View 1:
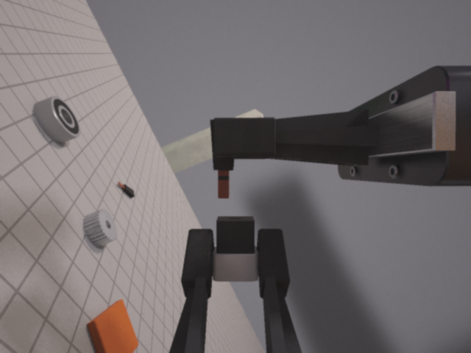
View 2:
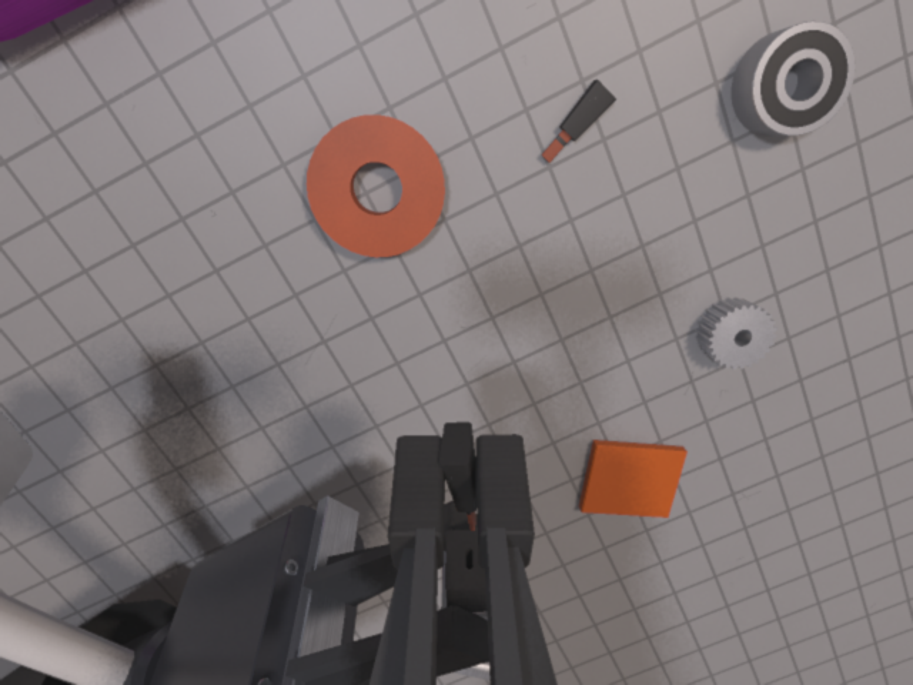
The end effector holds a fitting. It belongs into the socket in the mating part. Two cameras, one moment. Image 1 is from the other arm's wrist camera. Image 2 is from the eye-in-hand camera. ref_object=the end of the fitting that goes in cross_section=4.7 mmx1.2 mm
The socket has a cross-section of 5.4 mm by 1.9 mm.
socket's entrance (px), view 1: (235, 218)
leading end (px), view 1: (223, 198)
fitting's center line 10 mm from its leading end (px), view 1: (223, 174)
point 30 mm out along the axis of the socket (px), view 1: (235, 147)
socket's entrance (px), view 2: (469, 558)
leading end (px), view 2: (473, 522)
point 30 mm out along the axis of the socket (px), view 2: (468, 492)
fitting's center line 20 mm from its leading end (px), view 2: (463, 477)
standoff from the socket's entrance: 0.84 cm
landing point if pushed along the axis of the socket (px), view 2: (473, 539)
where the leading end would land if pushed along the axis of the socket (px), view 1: (223, 217)
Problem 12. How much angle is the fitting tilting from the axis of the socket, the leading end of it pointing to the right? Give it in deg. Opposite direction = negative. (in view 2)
+6
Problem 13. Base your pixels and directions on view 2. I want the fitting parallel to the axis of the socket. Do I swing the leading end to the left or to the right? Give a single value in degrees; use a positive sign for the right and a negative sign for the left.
-6
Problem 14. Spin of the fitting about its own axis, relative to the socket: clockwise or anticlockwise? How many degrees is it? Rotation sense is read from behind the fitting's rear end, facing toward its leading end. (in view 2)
5 degrees clockwise
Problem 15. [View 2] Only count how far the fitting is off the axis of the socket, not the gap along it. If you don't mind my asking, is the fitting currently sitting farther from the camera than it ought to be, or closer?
farther
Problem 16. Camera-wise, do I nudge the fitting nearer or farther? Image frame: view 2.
nearer
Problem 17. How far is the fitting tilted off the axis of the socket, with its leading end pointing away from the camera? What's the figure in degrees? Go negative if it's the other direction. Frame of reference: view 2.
+1
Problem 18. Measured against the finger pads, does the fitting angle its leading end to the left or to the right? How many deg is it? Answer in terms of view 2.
7 degrees right
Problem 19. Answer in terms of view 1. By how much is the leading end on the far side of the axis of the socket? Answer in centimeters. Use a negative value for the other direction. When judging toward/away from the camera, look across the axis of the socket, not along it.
+0.12
